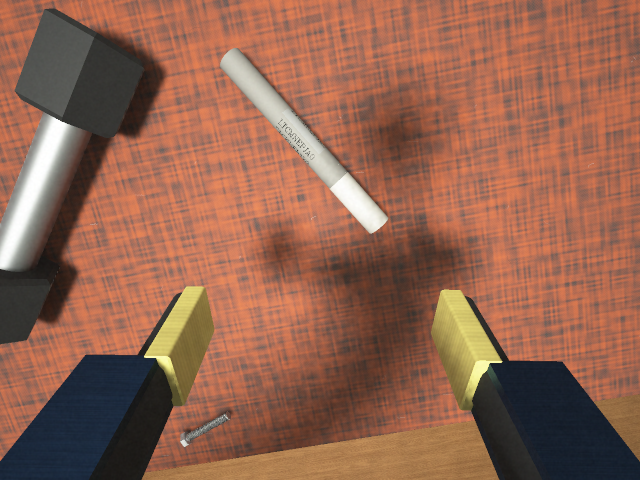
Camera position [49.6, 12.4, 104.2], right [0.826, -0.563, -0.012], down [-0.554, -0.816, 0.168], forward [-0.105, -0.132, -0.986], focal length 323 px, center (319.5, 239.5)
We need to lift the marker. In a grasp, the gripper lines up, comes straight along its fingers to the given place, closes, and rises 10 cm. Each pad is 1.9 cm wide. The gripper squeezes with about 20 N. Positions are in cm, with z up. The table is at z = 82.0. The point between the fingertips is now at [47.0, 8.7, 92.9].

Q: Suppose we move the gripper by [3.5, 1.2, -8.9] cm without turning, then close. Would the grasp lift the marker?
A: No

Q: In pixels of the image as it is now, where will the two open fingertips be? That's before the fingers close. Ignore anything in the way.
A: [292, 211] and [425, 212]
